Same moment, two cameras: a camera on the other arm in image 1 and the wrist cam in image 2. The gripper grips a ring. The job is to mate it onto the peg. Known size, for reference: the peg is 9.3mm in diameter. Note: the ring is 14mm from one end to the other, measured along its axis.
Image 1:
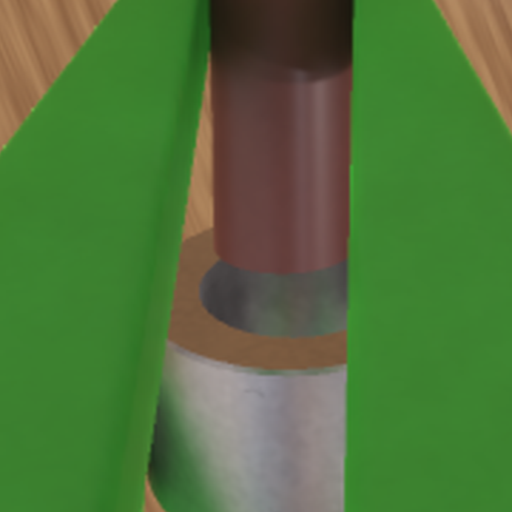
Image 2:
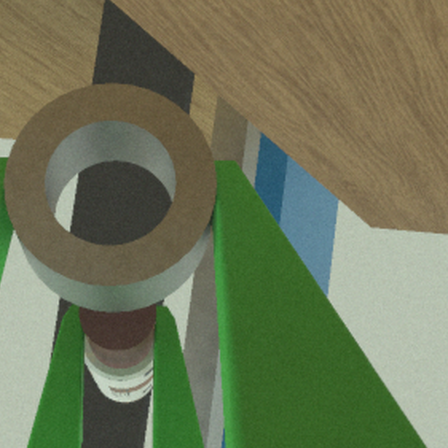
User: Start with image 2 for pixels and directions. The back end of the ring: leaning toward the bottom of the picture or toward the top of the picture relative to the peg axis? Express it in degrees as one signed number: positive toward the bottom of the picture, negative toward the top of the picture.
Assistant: -5

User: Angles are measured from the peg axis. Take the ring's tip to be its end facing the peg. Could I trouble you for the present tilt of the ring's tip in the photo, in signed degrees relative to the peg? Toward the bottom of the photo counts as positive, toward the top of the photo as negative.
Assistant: +5°

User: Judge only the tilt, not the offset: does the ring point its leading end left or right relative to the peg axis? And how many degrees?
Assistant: 1° right

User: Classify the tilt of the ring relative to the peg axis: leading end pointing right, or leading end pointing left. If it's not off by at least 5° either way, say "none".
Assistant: none

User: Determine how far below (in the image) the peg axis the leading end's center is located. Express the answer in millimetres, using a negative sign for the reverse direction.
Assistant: -10.2
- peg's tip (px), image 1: (284, 244)
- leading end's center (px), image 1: (297, 285)
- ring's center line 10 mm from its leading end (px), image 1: (301, 409)
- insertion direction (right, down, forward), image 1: [0.00, -0.97, -0.23]
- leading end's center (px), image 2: (114, 217)
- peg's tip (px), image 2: (117, 311)
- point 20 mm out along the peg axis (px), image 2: (114, 291)
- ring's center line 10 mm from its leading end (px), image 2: (111, 193)
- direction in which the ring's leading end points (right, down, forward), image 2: [0.00, 0.31, 0.95]
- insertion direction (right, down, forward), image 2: [-0.01, 0.23, 0.97]
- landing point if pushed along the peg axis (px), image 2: (115, 228)
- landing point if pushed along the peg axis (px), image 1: (296, 184)

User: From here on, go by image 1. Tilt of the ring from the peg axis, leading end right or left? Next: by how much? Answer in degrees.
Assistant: 1° left
